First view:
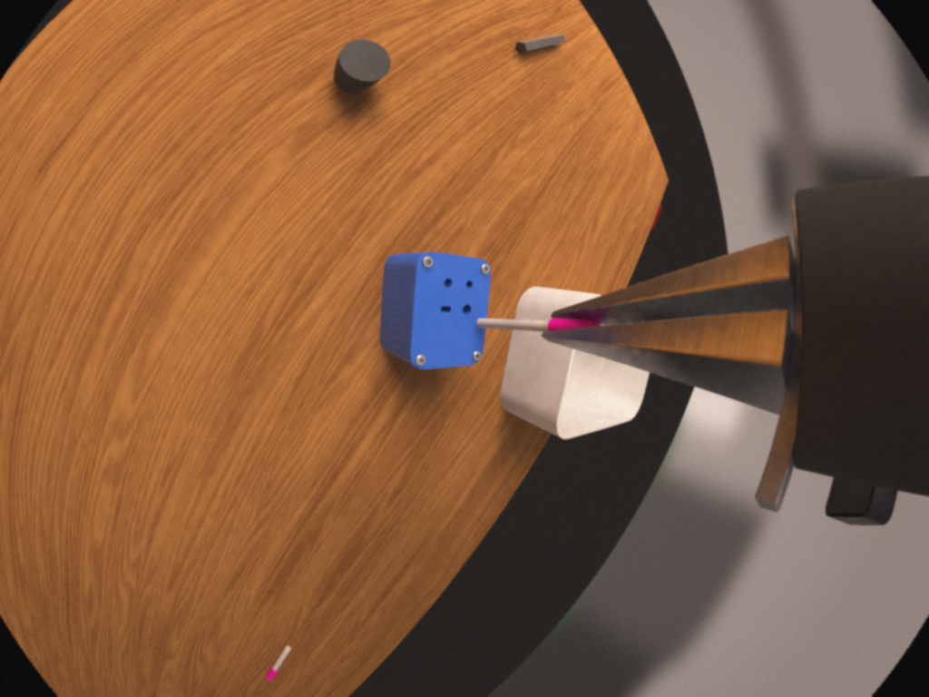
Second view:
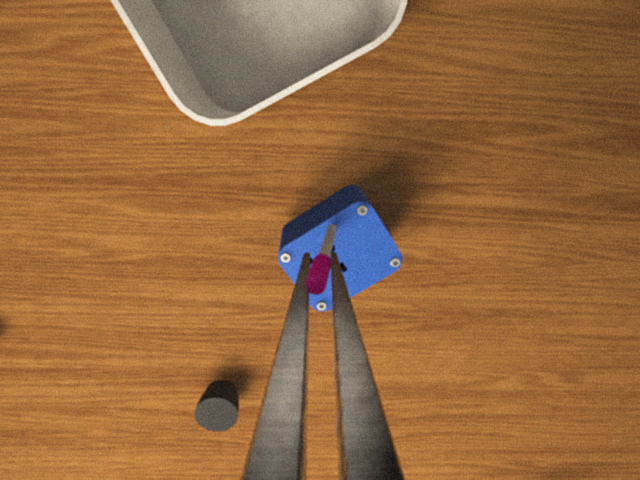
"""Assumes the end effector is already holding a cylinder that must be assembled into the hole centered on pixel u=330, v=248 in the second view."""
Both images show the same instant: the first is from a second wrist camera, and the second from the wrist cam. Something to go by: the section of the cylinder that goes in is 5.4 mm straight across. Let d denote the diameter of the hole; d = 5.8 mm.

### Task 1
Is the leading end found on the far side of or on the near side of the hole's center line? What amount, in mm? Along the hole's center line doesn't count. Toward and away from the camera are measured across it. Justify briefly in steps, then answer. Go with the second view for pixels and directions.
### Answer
The second view: leading end at [332, 228], hole at [330, 248]
The first view: leading end at [479, 323], hole at [467, 309]
Let g be the gap along the axis, d the offset away from the second view's camera, and s the offset to the right in the second view
s ≈ 3.2 mm
In the second view it looks -10.6 mm out along the axis: 0.38 g + 0.93 d - 0.02 s = -10.6
In the first view it looks 8.5 mm out along the axis: 0.61 g - 0.77 d - 0.2 s = 8.5
Solving: g = 0.5 mm, d = -11.5 mm
=> near side, 11.5 mm
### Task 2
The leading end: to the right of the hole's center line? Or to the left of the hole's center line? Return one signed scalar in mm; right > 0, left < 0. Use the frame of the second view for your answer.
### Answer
3.2
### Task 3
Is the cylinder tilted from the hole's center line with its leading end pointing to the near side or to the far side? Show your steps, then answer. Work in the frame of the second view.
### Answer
Leading end at [332, 228]
50 mm back along its center line: [321, 263]
If it were straight, that would be at [340, 265]
The difference has a component of 5.2 px to the near side
At about 2.1 px/mm, that's 5.2 / 2.1 = 2.5 mm
Its back end leans asin(2.5 / 50) = 3° that way, so its leading end points to the far side
=> far side
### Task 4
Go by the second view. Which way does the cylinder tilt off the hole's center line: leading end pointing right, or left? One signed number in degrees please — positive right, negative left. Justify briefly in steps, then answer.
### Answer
Leading end at [332, 228]
50 mm back along its center line: [321, 263]
If it were straight, that would be at [340, 265]
The difference has a component of 17.3 px left
At about 2.3 px/mm, that's 17.3 / 2.3 = 7.5 mm
Its back end leans asin(7.5 / 50) = 9° that way, so its leading end points right
=> 9
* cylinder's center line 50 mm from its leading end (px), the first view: [554, 326]
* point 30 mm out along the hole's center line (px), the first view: [504, 317]
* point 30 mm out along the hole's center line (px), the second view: [333, 270]
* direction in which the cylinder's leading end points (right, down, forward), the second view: [0.10, -0.34, 0.94]
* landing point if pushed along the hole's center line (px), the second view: [332, 228]
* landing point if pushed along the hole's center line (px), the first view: [479, 322]
